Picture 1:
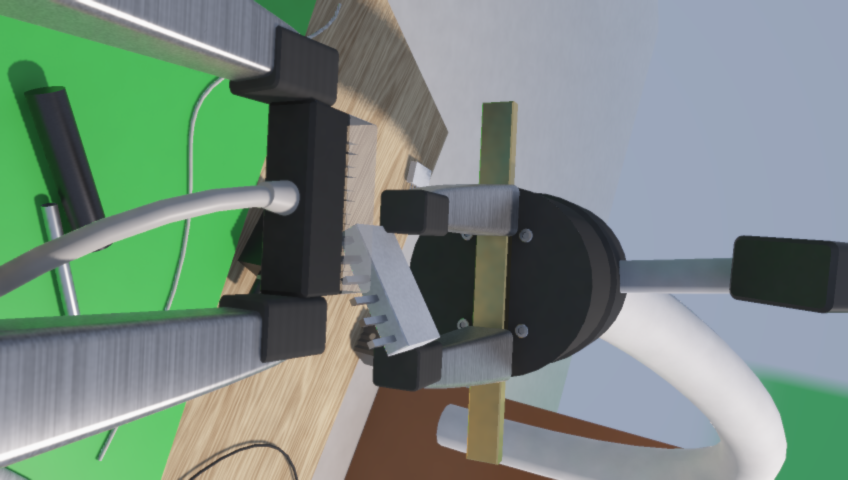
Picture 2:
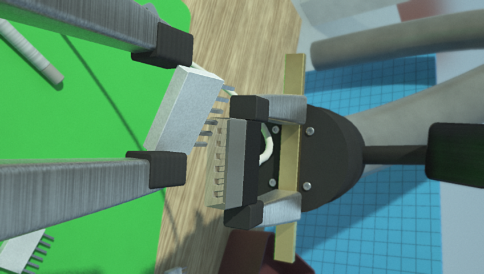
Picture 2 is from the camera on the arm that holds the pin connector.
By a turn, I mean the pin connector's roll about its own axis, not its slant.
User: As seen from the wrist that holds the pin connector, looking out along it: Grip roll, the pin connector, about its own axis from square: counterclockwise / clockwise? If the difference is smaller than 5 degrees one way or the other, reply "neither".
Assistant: clockwise
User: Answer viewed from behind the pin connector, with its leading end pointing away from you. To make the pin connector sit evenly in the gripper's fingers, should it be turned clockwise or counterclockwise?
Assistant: counterclockwise
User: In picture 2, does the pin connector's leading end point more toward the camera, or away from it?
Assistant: away
